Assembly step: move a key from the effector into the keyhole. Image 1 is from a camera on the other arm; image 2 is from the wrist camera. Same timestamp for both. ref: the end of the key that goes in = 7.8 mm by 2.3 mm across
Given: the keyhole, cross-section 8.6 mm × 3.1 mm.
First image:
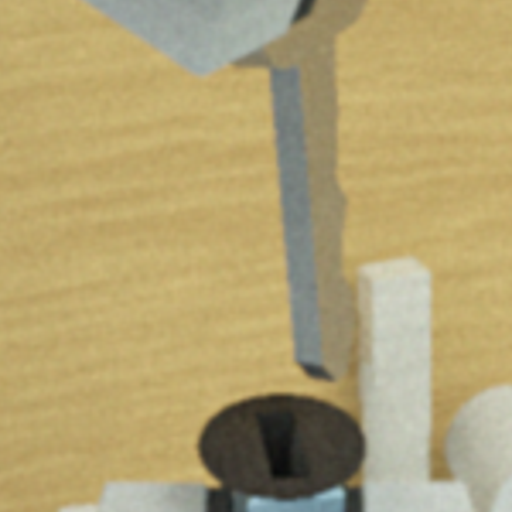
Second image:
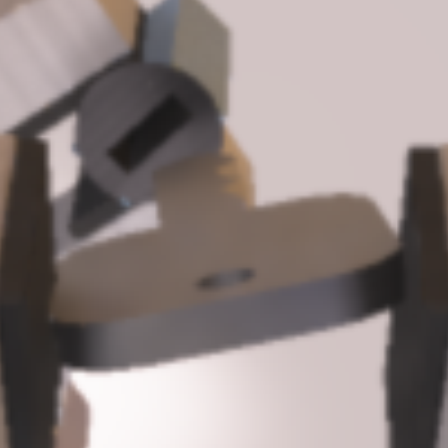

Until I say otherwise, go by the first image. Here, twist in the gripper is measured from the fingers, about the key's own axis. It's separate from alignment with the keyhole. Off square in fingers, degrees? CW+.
-12°
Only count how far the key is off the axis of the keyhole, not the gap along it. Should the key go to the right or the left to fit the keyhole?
It should go to the left.
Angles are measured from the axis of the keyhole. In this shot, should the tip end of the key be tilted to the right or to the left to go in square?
It should be tilted to the left.
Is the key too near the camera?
No
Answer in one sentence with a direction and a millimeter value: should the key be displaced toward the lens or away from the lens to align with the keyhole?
It should be displaced 3.0 mm toward the lens.
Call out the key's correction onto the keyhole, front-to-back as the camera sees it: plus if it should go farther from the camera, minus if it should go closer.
-3.0 mm
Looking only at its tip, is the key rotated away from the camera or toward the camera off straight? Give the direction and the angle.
Toward the camera, 8°
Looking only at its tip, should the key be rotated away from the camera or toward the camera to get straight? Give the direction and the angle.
Away from the camera, 8°
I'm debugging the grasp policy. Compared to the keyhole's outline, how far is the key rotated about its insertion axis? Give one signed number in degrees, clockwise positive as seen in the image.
32°
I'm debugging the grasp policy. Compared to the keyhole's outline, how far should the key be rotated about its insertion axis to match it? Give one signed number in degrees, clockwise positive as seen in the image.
-32°
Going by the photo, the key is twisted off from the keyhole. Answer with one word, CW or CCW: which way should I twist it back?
CCW
